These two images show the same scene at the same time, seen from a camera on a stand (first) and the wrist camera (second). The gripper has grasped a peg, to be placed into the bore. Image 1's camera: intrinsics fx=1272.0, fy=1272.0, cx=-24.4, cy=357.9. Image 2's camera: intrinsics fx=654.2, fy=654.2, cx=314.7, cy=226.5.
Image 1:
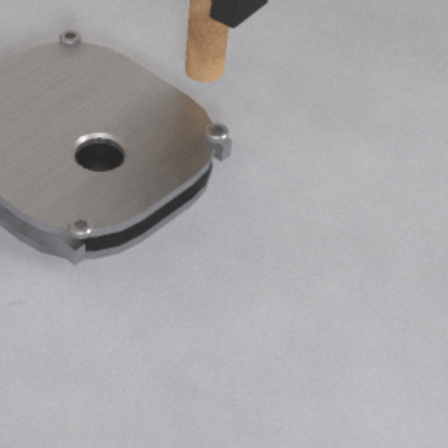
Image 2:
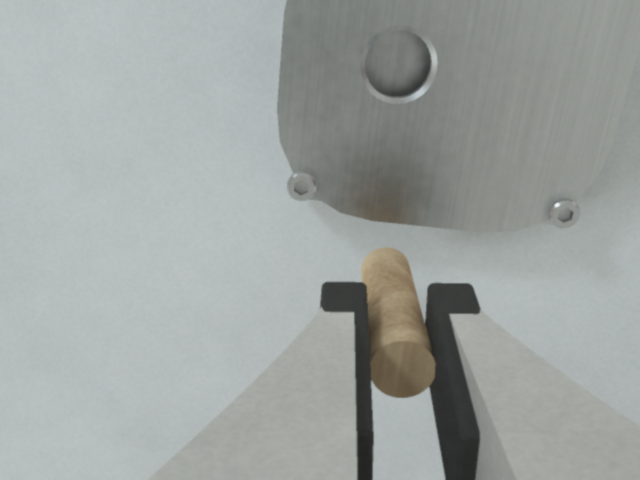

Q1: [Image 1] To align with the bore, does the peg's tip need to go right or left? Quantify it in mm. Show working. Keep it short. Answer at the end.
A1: Tip at (204, 69), bore at (99, 151)
Gap along the axis ≈ 0.3 mm
Pushed straight in, it lands at (204, 70)
Its miss has a component of 97.1 px right
Scale that way ≈ 4.4 px/mm
Offset = 97.1 / 4.4 = 22.1 mm
Final answer: left, 22.1 mm

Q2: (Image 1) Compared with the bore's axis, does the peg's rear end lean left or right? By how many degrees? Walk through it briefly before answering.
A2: Tip at (204, 69)
10 mm back along its center line: (207, 35)
If it were straight, that would be at (208, 34)
The difference has a component of 1.3 px left
At about 4.43 px/mm, that's 1.3 / 4.43 = 0.3 mm
Its rear end leans asin(0.3 / 10) = 2° that way, so its tip points right
Final answer: left, 2°

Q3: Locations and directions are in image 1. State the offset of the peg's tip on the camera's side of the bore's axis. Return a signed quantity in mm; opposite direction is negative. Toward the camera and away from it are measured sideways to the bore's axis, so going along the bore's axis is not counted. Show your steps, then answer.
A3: Tip at (204, 69), bore at (99, 151)
Gap along the axis ≈ 0.3 mm
Pushed straight in, it lands at (204, 70)
Its miss has a component of 87.8 px farther from the camera
Scale that way ≈ 2.9 px/mm
Offset = 87.8 / 2.9 = 30.3 mm
Final answer: -30.3
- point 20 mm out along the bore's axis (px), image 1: (103, 80)
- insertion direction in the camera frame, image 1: [0.04, 0.62, 0.78]
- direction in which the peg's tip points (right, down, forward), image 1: [0.08, 0.60, 0.80]
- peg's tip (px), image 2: (385, 269)
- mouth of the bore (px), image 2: (398, 65)
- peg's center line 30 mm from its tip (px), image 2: (399, 352)
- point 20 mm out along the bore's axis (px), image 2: (409, 86)
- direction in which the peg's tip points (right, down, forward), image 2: [0.03, -0.34, 0.94]
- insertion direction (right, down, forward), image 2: [0.04, -0.37, 0.93]
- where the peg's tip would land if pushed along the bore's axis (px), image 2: (385, 269)

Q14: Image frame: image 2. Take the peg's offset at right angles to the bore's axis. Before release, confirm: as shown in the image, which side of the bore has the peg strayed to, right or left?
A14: Left

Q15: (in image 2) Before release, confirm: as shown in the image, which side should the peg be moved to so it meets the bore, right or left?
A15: Right
